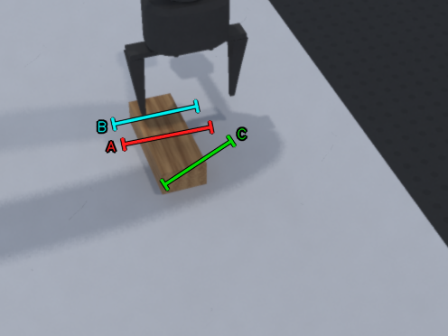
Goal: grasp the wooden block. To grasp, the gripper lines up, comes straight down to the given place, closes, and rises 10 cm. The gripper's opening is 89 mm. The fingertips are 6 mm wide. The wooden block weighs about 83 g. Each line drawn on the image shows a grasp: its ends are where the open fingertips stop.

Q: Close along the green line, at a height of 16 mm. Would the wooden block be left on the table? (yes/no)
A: yes
